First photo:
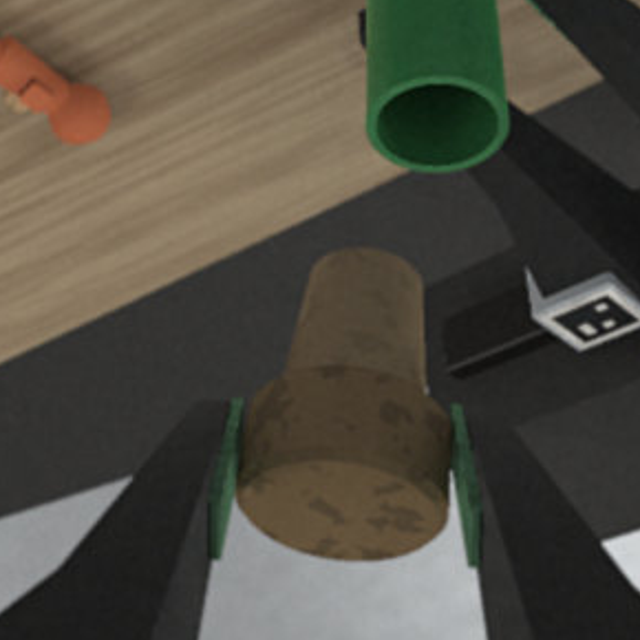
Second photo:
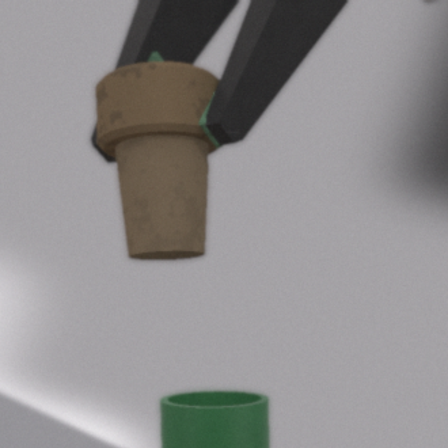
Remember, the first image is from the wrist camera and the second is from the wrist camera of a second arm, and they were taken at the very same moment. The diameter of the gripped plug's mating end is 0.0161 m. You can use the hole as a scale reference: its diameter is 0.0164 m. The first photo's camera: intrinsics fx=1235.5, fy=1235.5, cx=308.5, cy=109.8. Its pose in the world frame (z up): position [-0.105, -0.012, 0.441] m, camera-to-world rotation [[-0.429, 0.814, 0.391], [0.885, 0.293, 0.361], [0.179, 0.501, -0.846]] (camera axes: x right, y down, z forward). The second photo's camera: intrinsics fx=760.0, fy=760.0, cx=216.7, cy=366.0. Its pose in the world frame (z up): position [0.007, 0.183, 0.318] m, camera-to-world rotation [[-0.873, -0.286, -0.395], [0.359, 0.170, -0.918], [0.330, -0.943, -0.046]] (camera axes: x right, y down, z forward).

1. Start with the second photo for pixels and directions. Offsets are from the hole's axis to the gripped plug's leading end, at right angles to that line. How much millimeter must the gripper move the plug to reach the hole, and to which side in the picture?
7.9 mm to the right
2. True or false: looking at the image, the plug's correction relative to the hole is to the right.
True
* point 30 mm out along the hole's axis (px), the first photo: (445, 316)
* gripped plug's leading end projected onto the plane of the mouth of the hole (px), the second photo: (169, 394)
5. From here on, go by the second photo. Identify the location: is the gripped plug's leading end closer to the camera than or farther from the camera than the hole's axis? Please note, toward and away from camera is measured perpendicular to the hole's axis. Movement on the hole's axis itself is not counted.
farther
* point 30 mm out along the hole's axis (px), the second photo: (211, 222)
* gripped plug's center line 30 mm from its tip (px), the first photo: (339, 512)
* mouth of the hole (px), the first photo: (437, 126)
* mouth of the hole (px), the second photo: (214, 398)
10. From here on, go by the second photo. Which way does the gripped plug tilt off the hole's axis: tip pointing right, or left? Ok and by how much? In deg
right, 1°
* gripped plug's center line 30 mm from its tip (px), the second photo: (159, 84)
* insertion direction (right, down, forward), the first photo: [0.04, -0.73, 0.68]
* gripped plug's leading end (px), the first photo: (365, 284)
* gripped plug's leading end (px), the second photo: (166, 256)
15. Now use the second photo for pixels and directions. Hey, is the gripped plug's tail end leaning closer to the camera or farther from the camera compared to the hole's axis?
farther
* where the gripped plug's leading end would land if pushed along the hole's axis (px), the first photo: (366, 132)
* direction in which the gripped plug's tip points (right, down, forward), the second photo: [0.04, 1.00, 0.02]
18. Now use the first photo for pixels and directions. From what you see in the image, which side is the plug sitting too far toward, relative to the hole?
The left
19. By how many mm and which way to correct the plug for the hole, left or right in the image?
9.4 mm right
